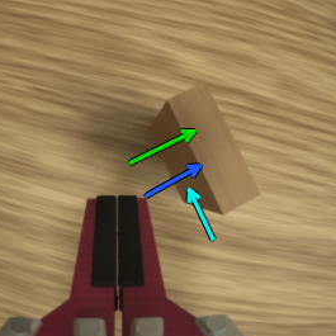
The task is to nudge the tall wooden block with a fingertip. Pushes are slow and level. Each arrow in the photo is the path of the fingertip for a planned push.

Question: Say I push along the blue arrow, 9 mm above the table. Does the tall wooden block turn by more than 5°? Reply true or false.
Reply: true
